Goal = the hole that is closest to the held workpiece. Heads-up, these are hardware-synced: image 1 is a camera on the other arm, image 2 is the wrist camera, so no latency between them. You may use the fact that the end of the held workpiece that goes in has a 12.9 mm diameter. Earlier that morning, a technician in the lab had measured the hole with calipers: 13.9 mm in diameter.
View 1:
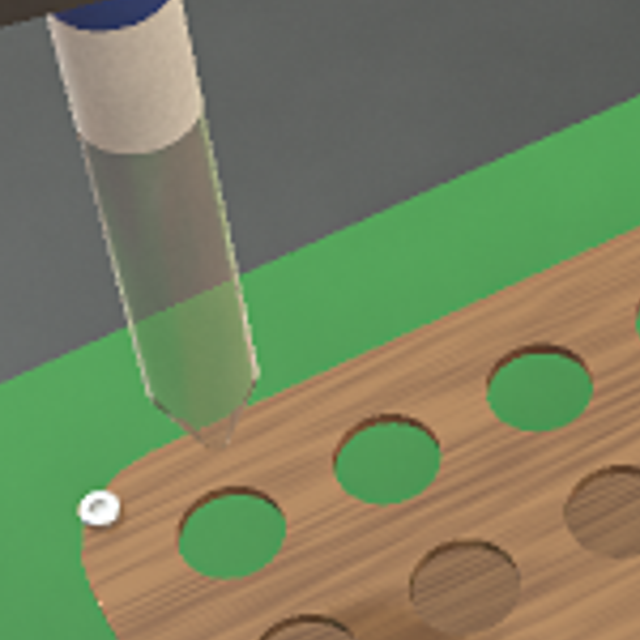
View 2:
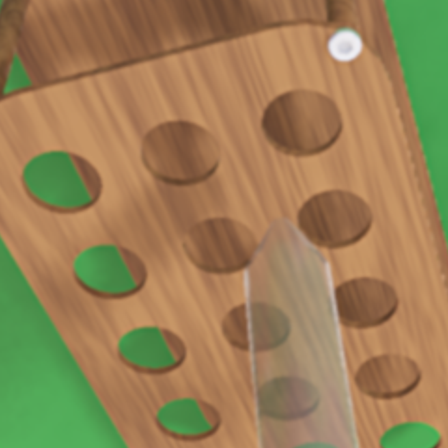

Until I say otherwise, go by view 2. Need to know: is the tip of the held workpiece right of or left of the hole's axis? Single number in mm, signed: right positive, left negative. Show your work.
Tip at (280, 225), hole at (302, 123)
Gap along the axis ≈ 25.2 mm
Pushed straight in, it lands at (278, 133)
Its miss has a component of 23.5 px left
Scale that way ≈ 5.84 px/mm
Offset = 23.5 / 5.84 = 4.0 mm
Answer: -4.0

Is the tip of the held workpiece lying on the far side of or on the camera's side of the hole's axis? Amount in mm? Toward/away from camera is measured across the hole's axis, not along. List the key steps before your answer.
View 2: tip at (280, 225), hole at (302, 123)
View 1: tip at (216, 440), hole at (231, 532)
Let g be the gap along the axis, d the offset away from view 2's camera, and s the offset to the right in view 2
s ≈ -4.0 mm
In view 2 it looks 15.5 mm out along the axis: 0.56 g + 0.83 d + 0.01 s = 15.5
In view 1 it looks 1.5 mm across the axis (right is positive): 1.0 d + 0.08 s = 1.5
Solving: g = 25.1 mm, d = 1.8 mm
Answer: 1.8 mm to the far side

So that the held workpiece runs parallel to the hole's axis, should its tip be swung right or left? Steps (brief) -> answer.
Tip at (280, 225)
30 mm back along its center line: (298, 365)
If it were straight, that would be at (284, 361)
The difference has a component of 14.1 px right
At about 7.22 px/mm, that's 14.1 / 7.22 = 2.0 mm
Its back end leans asin(2.0 / 30) = 4° that way, so its tip points left
Answer: Right

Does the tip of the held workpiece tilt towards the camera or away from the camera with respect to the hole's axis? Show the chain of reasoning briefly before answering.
Tip at (280, 225)
30 mm back along its center line: (298, 365)
If it were straight, that would be at (284, 361)
The difference has a component of 5.5 px away from the camera
At about 5.04 px/mm, that's 5.5 / 5.04 = 1.1 mm
Its back end leans asin(1.1 / 30) = 2° that way, so its tip points towards the camera
Answer: Towards

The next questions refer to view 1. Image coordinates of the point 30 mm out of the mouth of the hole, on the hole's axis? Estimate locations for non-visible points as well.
(187, 392)

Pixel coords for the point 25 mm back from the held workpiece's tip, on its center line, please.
(182, 296)

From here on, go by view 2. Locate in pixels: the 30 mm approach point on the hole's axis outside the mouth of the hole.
(307, 234)

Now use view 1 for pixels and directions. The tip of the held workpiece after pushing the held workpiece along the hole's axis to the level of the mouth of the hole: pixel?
(251, 555)
